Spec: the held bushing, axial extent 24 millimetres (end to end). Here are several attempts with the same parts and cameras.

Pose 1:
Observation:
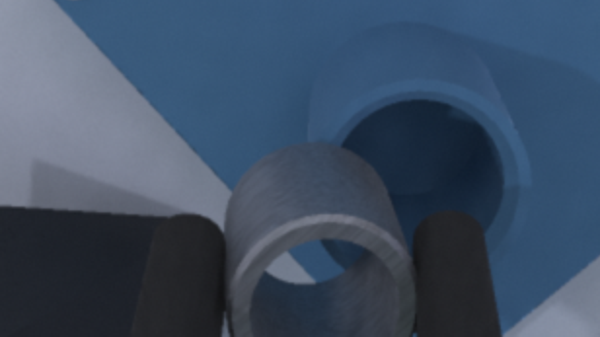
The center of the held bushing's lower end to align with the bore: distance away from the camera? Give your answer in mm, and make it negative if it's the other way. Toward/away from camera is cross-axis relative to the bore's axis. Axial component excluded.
-2.7
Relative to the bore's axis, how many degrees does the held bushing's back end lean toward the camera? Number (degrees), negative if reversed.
-1
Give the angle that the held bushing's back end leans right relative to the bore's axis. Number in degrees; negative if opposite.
+6
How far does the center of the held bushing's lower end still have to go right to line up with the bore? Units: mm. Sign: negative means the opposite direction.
+17.0

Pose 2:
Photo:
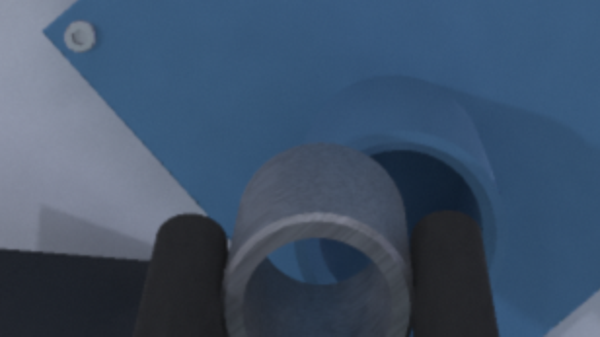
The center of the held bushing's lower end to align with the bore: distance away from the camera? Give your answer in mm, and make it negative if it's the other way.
+7.1
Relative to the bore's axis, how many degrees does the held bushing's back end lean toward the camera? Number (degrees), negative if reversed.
-2
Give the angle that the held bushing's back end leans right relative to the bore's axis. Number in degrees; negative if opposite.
0
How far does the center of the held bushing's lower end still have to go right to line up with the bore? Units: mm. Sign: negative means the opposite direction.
+12.2

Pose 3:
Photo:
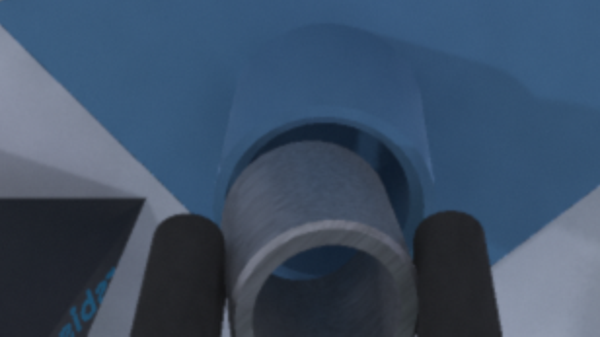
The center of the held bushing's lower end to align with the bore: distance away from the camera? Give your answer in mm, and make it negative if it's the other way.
+0.5
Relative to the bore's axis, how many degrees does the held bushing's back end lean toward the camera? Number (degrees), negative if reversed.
+4
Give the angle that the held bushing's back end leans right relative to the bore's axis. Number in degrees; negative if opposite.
+8
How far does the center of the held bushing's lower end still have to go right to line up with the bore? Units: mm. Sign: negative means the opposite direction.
+2.7

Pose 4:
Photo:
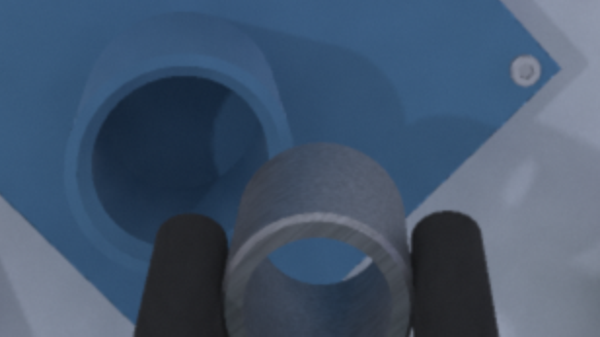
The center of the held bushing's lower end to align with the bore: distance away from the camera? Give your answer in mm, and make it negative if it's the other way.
-11.4
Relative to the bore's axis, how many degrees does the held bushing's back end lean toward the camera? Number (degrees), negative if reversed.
-2
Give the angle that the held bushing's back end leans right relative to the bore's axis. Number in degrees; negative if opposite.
-9
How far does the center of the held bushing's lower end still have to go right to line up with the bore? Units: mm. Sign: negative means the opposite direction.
-19.1
